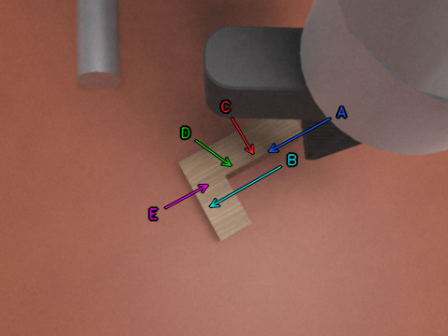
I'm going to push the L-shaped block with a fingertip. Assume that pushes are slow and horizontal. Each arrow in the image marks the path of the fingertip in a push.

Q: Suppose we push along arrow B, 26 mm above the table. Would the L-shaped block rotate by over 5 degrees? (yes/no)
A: yes
